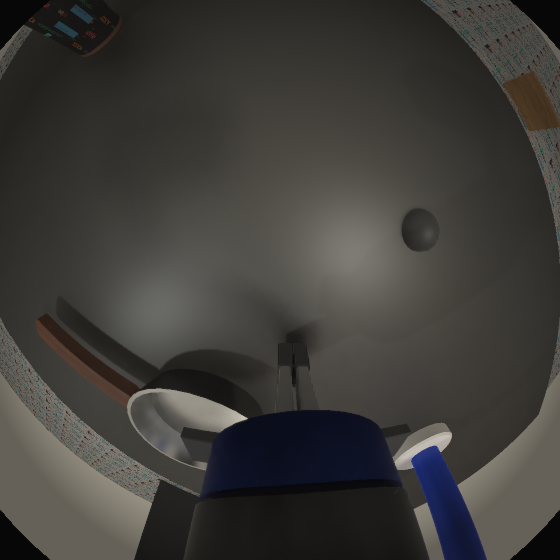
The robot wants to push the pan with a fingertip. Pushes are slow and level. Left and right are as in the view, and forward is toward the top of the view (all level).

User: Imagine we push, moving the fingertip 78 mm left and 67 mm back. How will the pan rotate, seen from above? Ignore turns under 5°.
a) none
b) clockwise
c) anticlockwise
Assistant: a

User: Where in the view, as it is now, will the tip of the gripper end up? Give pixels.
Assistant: (200, 409)

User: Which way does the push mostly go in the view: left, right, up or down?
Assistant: left
